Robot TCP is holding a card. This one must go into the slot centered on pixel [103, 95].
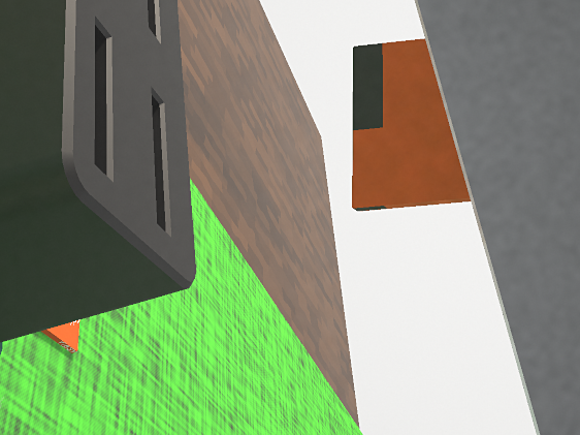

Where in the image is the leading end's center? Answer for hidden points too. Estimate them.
(354, 126)
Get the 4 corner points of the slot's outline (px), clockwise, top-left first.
(97, 21), (110, 37), (111, 176), (96, 162)
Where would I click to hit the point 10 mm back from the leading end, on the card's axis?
(423, 120)
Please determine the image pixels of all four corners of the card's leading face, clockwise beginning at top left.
(352, 46), (357, 52), (356, 211), (351, 208)
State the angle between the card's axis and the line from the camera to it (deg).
73 deg
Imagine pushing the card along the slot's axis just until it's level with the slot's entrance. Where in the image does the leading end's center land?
(112, 193)
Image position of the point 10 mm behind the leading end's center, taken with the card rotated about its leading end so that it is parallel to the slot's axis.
(422, 108)
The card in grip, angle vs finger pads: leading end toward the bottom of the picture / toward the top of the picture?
Up
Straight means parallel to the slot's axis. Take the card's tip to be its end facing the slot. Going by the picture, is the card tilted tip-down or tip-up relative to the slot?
tip-up
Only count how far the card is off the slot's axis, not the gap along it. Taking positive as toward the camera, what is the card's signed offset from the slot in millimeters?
+8 mm
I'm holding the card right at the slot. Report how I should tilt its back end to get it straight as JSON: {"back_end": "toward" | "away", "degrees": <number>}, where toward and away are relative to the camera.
{"back_end": "away", "degrees": 12}
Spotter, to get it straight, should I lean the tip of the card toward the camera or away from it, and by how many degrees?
Toward the camera, 12°
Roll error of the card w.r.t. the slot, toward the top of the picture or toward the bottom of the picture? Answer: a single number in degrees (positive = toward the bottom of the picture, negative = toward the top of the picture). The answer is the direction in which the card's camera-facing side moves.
13
